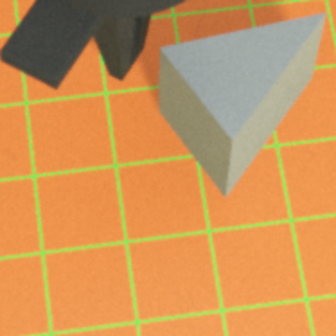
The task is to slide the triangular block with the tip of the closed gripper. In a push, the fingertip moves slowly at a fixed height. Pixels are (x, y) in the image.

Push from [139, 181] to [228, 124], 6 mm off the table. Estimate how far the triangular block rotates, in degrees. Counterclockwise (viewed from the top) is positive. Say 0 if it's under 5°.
0
